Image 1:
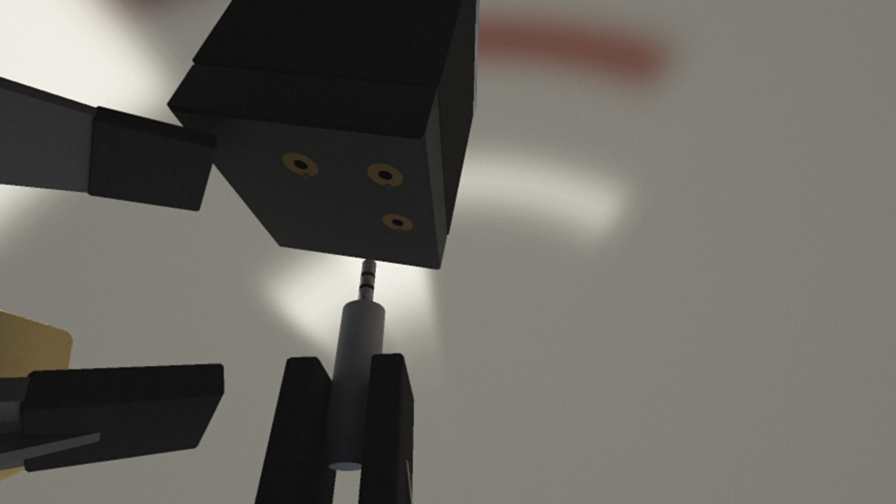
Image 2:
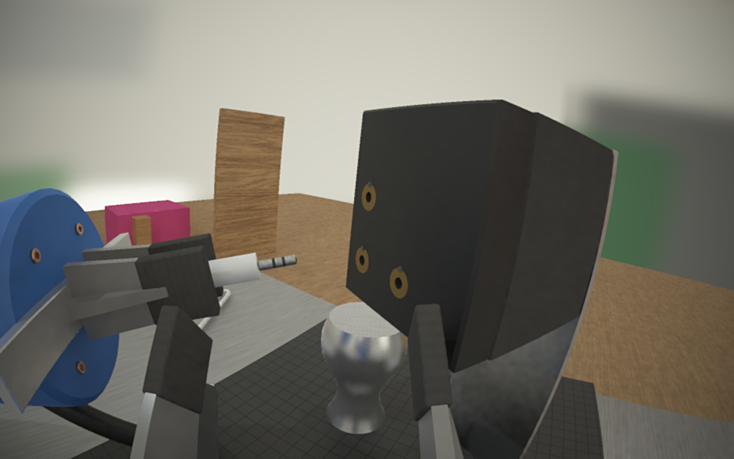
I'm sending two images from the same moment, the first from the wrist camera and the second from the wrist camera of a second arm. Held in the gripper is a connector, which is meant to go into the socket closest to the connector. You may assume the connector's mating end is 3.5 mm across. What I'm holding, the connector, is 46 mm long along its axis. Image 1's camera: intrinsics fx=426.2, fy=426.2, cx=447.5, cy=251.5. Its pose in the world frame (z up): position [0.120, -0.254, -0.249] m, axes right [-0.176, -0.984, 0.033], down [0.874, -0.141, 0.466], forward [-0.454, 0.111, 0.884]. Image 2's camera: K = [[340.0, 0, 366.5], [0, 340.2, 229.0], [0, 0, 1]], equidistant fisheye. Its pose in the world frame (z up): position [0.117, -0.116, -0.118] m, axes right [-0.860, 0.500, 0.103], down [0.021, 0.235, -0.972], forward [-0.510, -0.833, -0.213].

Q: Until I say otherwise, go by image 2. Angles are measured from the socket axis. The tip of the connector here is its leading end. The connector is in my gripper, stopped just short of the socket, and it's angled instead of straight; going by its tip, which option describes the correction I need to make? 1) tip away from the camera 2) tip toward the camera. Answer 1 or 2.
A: 1
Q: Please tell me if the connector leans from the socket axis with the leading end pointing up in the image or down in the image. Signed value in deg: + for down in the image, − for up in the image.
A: -6.7
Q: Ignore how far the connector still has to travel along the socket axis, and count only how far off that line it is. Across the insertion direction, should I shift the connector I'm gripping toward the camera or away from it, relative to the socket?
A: I should shift it toward the camera.
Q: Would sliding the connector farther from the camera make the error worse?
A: Yes
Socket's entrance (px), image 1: [385, 175]
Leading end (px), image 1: [369, 261]
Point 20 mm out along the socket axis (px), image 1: [365, 238]
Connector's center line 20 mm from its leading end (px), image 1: [361, 335]
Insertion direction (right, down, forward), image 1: [0.18, -0.87, 0.45]
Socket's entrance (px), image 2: [362, 260]
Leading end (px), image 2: [296, 259]
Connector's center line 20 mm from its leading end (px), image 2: [241, 269]
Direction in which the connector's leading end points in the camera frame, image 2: [0.95, -0.16, 0.27]
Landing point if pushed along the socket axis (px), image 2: [359, 255]
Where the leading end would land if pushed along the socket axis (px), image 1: [393, 179]
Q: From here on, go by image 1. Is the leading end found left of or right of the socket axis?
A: Right
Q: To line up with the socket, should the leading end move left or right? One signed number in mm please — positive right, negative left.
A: -2.5
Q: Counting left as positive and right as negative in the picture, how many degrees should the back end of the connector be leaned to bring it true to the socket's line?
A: 7.7°
